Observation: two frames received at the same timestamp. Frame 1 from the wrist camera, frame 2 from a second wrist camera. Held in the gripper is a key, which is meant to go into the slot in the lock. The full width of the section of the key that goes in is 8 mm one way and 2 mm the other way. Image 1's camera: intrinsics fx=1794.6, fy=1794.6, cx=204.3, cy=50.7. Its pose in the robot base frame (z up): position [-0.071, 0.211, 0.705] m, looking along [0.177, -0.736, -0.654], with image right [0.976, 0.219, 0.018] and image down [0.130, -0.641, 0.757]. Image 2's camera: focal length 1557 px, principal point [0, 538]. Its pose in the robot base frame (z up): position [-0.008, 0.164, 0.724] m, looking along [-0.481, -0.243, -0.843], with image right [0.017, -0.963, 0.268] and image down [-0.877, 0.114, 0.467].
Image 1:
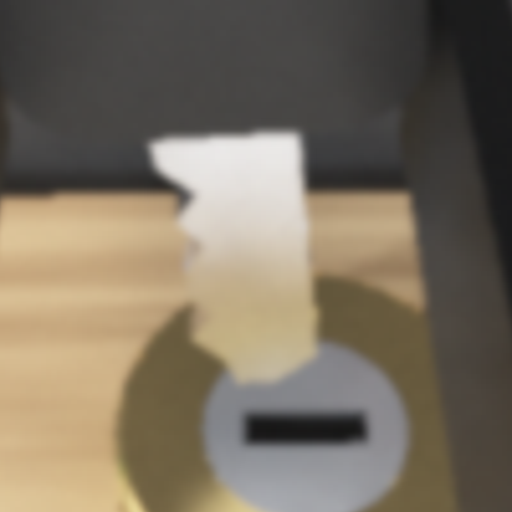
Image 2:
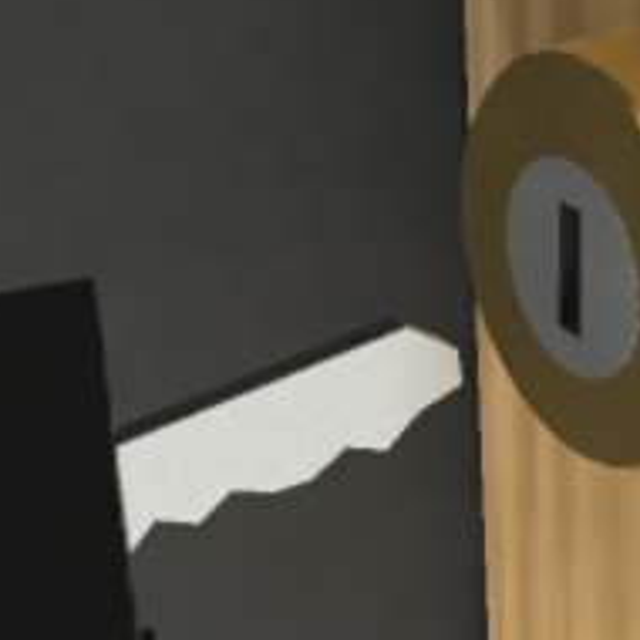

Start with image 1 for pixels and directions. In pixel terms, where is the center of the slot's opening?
[305, 428]

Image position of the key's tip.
[256, 368]

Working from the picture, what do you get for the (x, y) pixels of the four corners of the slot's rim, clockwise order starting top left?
[242, 412], [366, 410], [369, 444], [243, 446]

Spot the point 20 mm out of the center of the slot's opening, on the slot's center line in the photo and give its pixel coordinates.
[319, 264]

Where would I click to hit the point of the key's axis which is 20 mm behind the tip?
[231, 186]

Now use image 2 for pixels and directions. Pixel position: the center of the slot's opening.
[569, 269]

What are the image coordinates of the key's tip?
[451, 360]

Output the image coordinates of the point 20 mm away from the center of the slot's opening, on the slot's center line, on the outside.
[268, 363]

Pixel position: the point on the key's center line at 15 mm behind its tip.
[230, 451]

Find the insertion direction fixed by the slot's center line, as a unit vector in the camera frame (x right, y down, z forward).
[0.94, -0.30, 0.13]

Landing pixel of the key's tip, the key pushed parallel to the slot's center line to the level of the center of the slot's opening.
[570, 322]

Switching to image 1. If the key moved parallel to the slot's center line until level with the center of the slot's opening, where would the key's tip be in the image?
[253, 431]

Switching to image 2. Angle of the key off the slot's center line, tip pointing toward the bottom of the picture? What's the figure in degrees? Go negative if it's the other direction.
-5

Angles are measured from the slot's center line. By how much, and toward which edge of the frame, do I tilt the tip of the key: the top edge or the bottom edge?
5° toward the bottom edge

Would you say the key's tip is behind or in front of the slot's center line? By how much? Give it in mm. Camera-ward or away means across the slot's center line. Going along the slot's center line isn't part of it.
1.6 mm behind

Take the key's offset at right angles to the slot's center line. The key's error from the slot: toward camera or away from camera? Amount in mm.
Away from camera, 1.6 mm.

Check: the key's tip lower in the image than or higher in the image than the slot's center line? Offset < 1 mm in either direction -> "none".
Lower

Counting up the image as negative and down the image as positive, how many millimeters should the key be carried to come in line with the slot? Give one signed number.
-3.1 mm

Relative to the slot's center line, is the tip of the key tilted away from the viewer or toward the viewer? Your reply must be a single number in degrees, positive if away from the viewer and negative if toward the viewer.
-3

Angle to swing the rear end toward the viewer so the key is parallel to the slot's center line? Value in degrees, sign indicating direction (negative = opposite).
3
